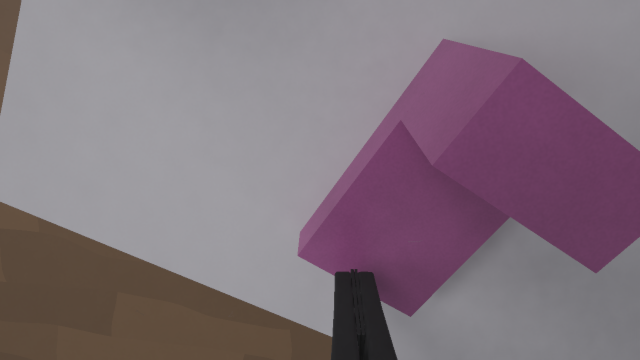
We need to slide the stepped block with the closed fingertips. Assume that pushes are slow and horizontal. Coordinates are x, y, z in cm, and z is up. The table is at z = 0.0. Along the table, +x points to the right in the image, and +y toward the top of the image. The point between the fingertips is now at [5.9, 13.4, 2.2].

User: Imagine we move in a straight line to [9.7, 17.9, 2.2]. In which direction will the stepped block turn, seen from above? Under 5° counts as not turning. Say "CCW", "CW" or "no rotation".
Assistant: no rotation

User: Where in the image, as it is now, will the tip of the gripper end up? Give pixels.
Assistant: [496, 155]
